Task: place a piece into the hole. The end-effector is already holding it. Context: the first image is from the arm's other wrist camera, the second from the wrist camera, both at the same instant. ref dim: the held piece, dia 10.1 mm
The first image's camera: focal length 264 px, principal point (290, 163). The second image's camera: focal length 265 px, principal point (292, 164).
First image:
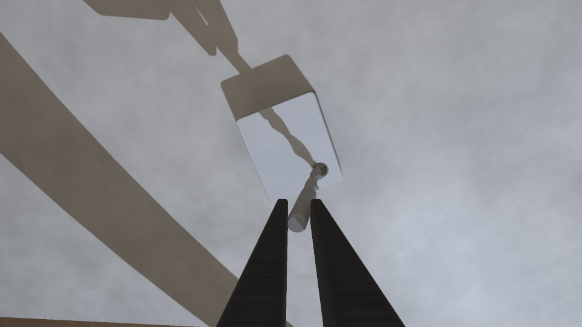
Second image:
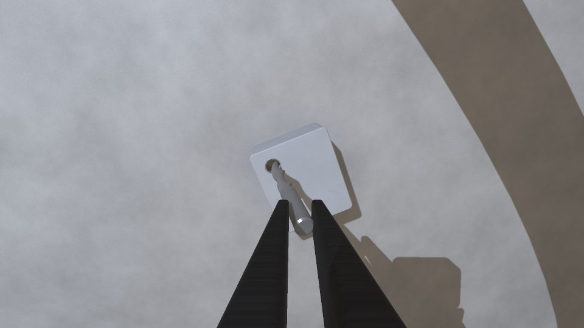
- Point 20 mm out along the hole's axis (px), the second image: (274, 174)
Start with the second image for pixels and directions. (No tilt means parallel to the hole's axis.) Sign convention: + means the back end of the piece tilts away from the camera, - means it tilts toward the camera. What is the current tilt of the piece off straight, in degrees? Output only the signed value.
+4
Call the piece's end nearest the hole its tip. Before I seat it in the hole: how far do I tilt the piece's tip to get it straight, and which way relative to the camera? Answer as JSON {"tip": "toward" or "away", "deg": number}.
{"tip": "away", "deg": 4}
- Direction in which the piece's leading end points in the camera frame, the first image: [0.21, -0.24, 0.95]
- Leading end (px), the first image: (317, 172)
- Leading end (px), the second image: (275, 167)
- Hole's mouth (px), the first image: (319, 169)
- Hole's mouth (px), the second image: (273, 167)
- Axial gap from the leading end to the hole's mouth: 4.2 mm
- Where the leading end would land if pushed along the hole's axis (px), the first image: (318, 170)
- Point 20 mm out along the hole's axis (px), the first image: (319, 178)
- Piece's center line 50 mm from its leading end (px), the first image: (308, 194)
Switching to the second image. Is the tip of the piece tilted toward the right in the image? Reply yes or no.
no
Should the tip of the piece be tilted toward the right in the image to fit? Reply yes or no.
yes
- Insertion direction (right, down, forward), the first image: [0.11, -0.31, 0.94]
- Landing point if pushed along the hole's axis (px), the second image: (275, 166)
